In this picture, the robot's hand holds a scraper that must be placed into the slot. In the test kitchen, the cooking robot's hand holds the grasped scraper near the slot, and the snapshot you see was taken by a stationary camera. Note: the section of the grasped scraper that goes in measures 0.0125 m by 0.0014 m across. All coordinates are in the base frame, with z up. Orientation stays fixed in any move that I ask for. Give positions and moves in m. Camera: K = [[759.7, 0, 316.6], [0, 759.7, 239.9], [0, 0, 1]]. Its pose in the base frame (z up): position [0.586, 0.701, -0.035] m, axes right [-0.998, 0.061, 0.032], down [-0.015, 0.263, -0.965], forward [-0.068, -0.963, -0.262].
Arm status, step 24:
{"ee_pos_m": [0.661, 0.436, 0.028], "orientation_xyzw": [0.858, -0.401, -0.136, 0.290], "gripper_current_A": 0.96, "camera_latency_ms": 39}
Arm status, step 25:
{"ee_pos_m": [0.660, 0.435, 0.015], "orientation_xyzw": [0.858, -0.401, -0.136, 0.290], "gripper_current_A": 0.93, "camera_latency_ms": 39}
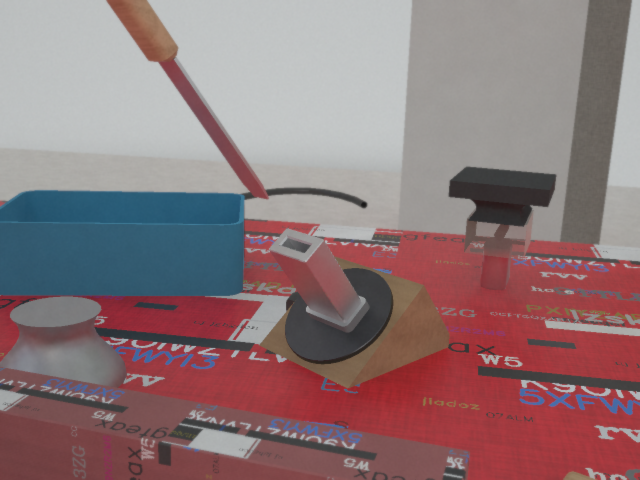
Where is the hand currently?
[0.660, 0.435, 0.015]
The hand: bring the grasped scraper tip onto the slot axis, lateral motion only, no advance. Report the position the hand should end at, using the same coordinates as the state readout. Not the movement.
[0.659, 0.436, 0.015]
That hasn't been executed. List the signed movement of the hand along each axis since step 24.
[-0.001, -0.001, -0.013]
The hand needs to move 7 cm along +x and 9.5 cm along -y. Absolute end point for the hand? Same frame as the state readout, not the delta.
[0.730, 0.340, 0.015]
